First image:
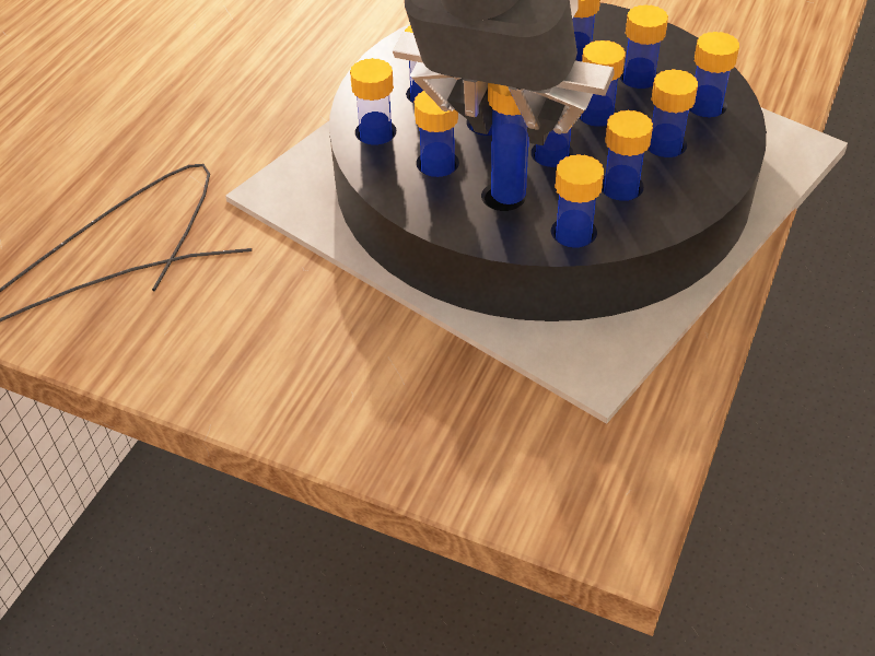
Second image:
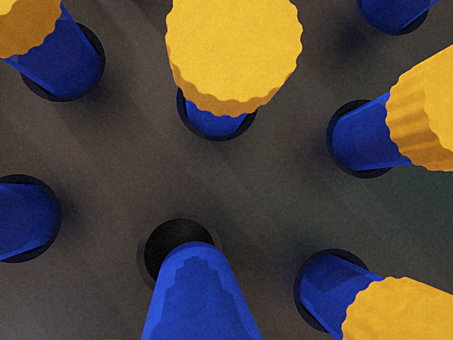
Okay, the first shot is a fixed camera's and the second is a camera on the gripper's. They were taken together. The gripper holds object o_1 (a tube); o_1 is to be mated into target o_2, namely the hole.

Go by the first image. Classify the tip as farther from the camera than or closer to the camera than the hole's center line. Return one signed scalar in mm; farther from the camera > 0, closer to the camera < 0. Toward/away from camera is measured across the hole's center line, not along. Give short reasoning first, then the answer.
Tip at (508, 192), hole at (503, 196)
Gap along the axis ≈ 7.7 mm
Pushed straight in, it lands at (508, 202)
Its miss has a component of 6.7 px closer to the camera
Scale that way ≈ 1.13 px/mm
Offset = 6.7 / 1.13 = 5.9 mm
=> -5.9
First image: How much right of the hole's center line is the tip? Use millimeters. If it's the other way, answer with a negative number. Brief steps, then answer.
Tip at (508, 192), hole at (503, 196)
Gap along the axis ≈ 7.7 mm
Pushed straight in, it lands at (508, 202)
Its miss has a component of 4.7 px right
Scale that way ≈ 1.71 px/mm
Offset = 4.7 / 1.71 = 2.7 mm
=> 2.7
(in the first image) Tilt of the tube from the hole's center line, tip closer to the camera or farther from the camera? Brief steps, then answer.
If it were straight, the tube would be seen about 49° from end-on
It's seen about 45° from end-on
Its tail end leans 49 - 45 = 4° closer to the camera, so its tip points farther from the camera
=> Farther
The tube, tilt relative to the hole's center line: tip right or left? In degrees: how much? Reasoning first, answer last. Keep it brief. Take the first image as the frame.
Tip at (508, 192)
50 mm back along its center line: (510, 127)
If it were straight, that would be at (511, 123)
The difference has a component of 0.2 px left
At about 1.84 px/mm, that's 0.2 / 1.84 = 0.1 mm
Its tail end leans asin(0.1 / 50) = 0° that way
=> 0°
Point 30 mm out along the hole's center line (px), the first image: (504, 156)
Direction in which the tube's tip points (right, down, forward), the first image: [0.02, 0.62, 0.79]
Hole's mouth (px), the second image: (179, 255)
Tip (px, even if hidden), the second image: (195, 276)
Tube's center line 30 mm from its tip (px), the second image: (199, 325)
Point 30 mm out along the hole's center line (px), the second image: (173, 282)
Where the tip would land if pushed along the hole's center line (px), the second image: (195, 270)
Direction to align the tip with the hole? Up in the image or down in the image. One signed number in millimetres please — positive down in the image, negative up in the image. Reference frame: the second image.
-4.5
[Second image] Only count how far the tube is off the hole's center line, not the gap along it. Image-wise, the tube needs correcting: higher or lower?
Higher
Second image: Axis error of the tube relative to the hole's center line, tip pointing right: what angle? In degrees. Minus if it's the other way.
-1
